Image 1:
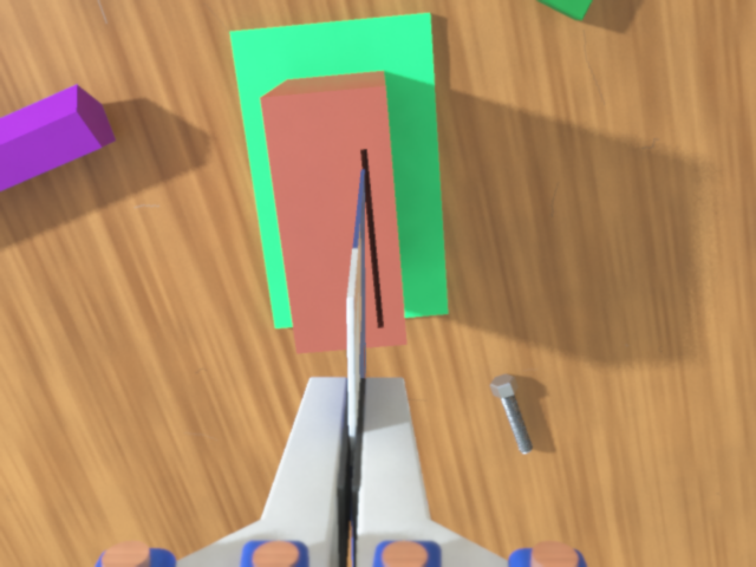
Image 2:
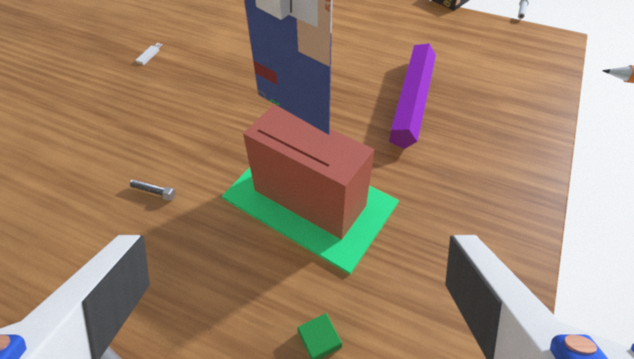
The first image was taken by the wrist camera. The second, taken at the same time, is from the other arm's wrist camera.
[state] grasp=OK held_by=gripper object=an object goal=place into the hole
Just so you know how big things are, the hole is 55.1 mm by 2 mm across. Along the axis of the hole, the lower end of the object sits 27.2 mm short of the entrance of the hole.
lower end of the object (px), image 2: (292, 113)
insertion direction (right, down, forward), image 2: [0.02, 0.62, 0.79]
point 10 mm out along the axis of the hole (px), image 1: (372, 253)
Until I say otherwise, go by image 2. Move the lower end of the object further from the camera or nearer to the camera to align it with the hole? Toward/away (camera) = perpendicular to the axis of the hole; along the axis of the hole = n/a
nearer
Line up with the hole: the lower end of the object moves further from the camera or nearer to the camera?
nearer
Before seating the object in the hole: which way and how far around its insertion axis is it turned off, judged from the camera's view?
clockwise 5°
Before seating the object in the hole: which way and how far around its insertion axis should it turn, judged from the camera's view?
counterclockwise 5°
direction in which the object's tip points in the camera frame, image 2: [0.02, 0.62, 0.79]
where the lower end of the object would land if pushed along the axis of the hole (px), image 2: (294, 145)
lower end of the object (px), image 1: (363, 272)
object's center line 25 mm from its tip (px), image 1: (361, 310)
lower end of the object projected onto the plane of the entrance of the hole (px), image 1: (365, 242)
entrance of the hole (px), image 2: (292, 147)
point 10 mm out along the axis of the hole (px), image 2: (291, 136)
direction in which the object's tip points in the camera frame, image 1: [-0.01, -0.35, 0.94]
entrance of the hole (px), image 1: (372, 242)
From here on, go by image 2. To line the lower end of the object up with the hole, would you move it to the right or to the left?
left
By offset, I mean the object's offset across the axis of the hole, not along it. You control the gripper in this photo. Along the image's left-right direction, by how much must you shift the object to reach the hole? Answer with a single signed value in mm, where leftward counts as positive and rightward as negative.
+1.7 mm
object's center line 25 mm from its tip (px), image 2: (289, 79)
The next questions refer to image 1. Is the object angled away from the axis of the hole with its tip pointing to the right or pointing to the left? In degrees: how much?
0 degrees
